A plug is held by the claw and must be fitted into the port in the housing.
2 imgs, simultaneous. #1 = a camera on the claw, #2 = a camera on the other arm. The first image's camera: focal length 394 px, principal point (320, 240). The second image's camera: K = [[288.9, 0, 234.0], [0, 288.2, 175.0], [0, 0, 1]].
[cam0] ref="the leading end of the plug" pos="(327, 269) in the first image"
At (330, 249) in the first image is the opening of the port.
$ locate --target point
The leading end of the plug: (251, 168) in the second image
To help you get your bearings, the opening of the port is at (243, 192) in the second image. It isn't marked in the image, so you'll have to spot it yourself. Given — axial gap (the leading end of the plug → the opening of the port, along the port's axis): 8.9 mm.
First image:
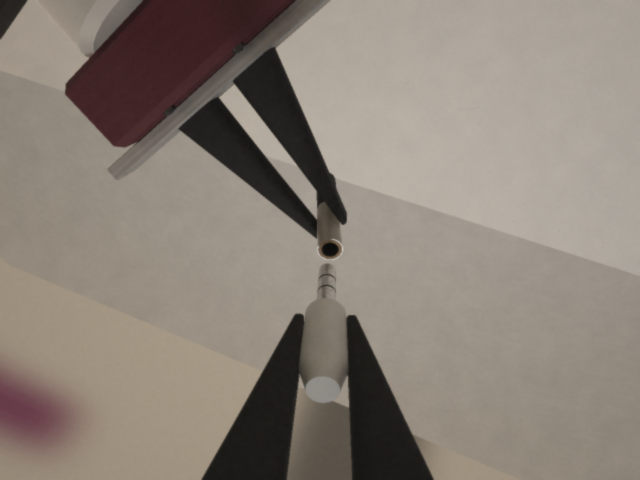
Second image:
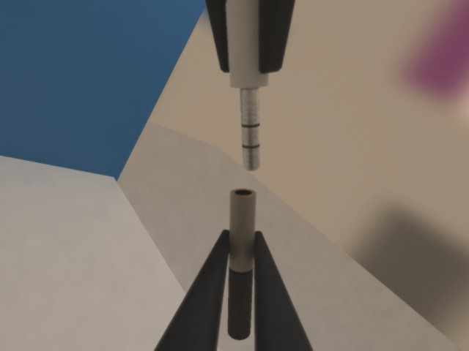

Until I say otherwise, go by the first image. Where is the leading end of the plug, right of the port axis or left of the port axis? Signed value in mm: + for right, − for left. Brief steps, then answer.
Tip at (327, 269), port at (330, 249)
Gap along the axis ≈ 8.9 mm
Pushed straight in, it lands at (326, 255)
Its miss has a component of 3.6 px left
Scale that way ≈ 2.53 px/mm
Offset = 3.6 / 2.53 = 1.4 mm
Final answer: -1.4
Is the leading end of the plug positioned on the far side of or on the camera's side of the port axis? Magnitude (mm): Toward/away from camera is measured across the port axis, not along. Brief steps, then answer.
The first image: tip at (327, 269), port at (330, 249)
The second image: tip at (251, 168), port at (243, 192)
Let g be the gap along the axis, d the offset away from the first image's camera, and s the offset to the right in the first image
s ≈ -1.4 mm
In the first image it looks 7.5 mm out along the axis: 0.57 g + 0.82 d + 0.01 s = 7.5
In the second image it looks 9.0 mm out along the axis: 0.95 g + 0.26 d + 0.18 s = 9.0
Solving: g = 8.9 mm, d = 3.0 mm
Final answer: far side, 3.0 mm
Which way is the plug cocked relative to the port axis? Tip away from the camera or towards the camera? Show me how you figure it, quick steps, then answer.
Tip at (327, 269)
50 mm back along its center line: (323, 359)
If it were straight, that would be at (332, 382)
The difference has a component of 20.6 px towards the camera
At about 2.44 px/mm, that's 20.6 / 2.44 = 8.4 mm
Its tail end leans asin(8.4 / 50) = 10° that way, so its tip points away from the camera
Final answer: away
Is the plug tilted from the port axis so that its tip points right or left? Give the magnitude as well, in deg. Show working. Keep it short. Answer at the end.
Tip at (327, 269)
50 mm back along its center line: (323, 359)
If it were straight, that would be at (332, 382)
The difference has a component of 7.4 px left
At about 3.74 px/mm, that's 7.4 / 3.74 = 2.0 mm
Its tail end leans asin(2.0 / 50) = 2° that way, so its tip points right
Final answer: right, 2 degrees
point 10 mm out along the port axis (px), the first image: (331, 264)
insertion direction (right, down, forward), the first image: [-0.01, -0.55, 0.84]
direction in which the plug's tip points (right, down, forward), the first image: [0.04, -0.40, 0.91]
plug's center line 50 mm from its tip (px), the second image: (247, 16)
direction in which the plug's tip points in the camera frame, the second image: [0.05, 0.91, 0.41]
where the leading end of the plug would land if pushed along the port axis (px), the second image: (250, 191)
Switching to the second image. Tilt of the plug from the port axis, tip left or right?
right
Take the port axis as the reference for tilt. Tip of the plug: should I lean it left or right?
Left.
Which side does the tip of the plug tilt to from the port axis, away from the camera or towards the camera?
away
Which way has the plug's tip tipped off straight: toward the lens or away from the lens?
Away from the lens, by 9°.
